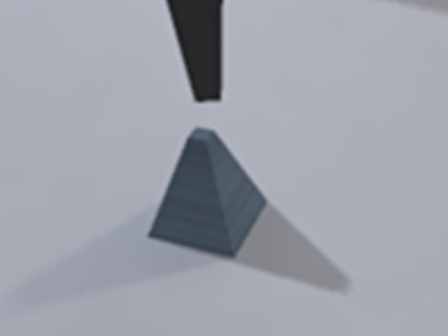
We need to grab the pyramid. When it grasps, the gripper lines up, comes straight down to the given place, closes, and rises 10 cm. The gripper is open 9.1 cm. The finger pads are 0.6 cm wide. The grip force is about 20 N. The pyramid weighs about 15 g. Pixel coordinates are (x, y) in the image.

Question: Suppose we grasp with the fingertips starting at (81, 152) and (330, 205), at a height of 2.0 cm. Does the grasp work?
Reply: Yes.
